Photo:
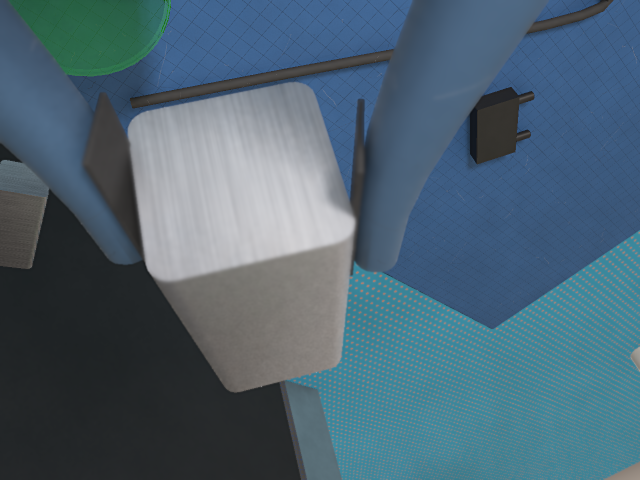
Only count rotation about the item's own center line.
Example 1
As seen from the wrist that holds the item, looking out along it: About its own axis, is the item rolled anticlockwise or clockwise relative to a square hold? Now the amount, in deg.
Anticlockwise, 16.5°

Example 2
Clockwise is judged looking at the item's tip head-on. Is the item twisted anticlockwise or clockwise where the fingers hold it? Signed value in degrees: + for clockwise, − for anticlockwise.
16.5

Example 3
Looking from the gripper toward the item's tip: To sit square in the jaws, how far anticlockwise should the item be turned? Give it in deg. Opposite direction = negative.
-16.5
